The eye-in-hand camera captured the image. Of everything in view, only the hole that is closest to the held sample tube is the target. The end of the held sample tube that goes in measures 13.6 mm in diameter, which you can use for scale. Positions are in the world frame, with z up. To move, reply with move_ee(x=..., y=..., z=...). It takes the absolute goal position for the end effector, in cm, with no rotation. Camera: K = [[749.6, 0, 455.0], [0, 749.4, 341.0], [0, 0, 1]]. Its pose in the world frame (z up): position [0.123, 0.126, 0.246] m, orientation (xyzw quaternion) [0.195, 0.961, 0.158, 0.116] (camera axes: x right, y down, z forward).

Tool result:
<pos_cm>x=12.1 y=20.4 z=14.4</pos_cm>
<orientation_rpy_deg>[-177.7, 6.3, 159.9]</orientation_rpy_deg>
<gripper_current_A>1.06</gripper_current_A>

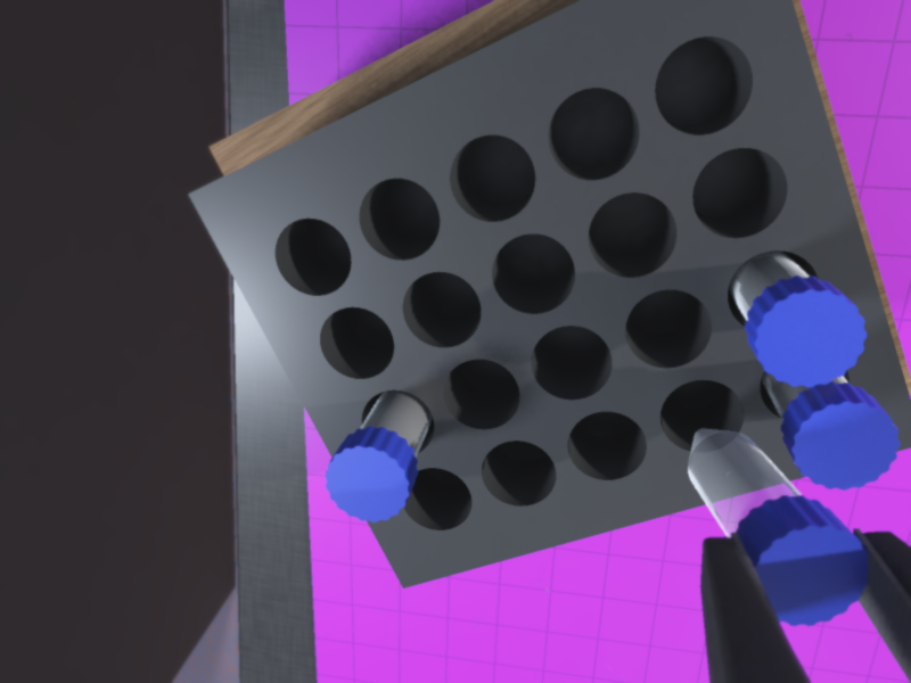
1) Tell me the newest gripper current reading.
1.06 A
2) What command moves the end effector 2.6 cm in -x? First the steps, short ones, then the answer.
Now at x=12.1 y=20.4 z=14.4
Move by x=-2.6 y=0.0 z=0.0
x: 12.1 - 2.6 = 9.5
y: 20.4 + 0.0 = 20.4
z: 14.4 + 0.0 = 14.4
So: move_ee(x=9.5, y=20.4, z=14.4)
